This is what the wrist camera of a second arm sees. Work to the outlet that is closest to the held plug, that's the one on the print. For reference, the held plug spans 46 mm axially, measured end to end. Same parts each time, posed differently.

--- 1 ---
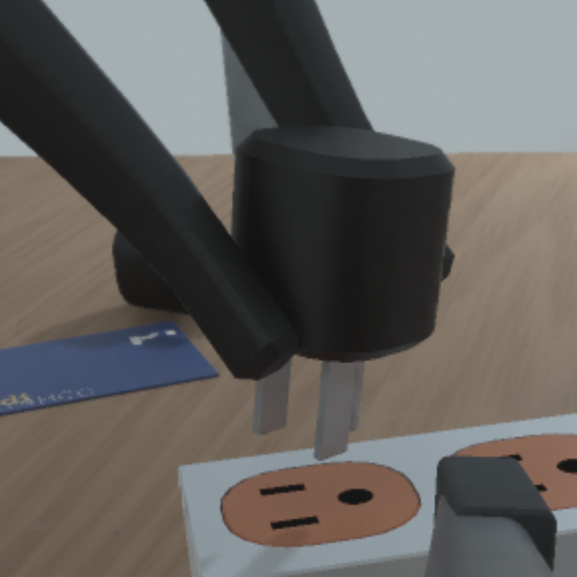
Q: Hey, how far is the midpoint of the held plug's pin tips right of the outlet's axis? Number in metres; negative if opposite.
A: 0.0009
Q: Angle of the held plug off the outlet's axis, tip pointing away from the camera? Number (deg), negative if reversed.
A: -1.3
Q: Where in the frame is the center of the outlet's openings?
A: (319, 501)

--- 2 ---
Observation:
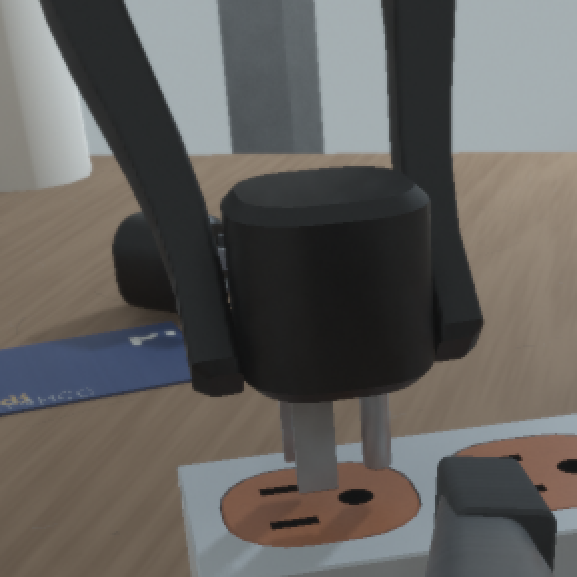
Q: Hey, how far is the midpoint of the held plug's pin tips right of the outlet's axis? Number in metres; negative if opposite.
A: 0.0039
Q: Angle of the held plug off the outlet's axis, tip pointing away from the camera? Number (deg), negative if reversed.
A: 0.0
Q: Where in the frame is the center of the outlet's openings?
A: (319, 501)

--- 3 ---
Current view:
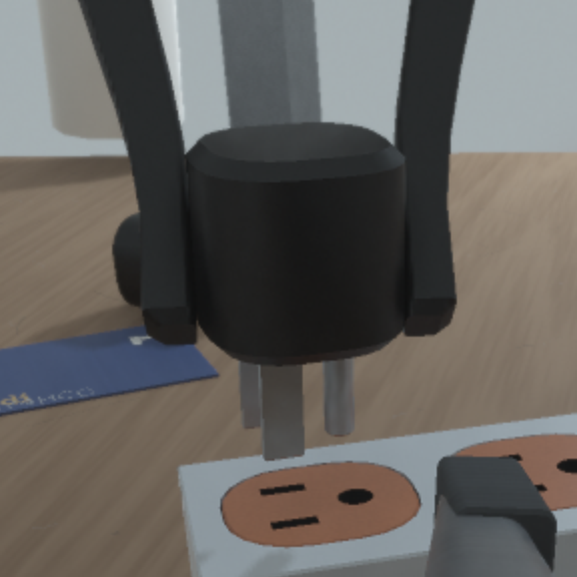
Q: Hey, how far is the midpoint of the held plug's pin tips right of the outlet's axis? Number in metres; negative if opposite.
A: -0.0017
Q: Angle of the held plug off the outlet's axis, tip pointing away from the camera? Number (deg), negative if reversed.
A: 1.4
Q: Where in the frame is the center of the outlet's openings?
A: (319, 501)

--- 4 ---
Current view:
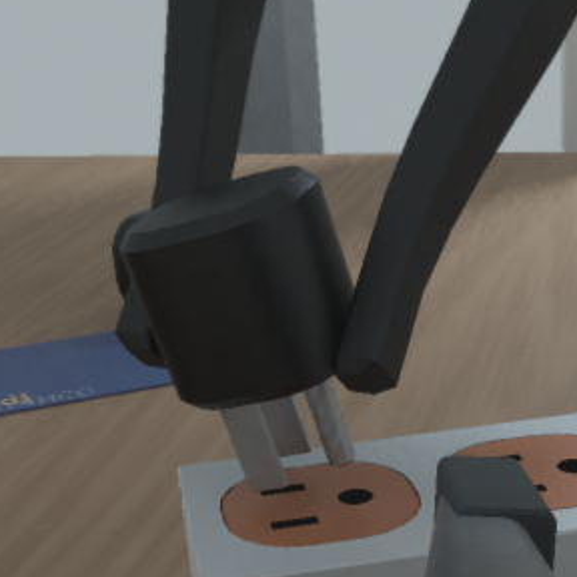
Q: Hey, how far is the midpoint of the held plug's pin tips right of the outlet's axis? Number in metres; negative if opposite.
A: -0.0009
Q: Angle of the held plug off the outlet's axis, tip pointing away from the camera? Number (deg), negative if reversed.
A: -2.2
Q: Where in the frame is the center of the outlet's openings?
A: (319, 501)
